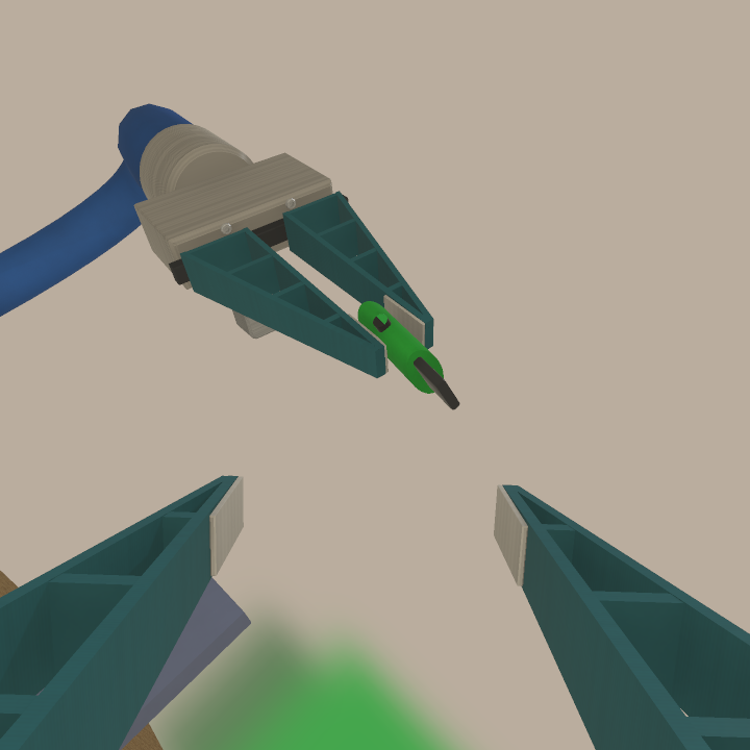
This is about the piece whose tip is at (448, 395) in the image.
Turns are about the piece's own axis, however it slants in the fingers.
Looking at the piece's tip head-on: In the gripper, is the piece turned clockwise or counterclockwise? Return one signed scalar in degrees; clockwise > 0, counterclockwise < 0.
-25

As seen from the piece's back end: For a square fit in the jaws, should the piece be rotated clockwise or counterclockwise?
counterclockwise

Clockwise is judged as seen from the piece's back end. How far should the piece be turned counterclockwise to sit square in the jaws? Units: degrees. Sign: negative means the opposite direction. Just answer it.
25
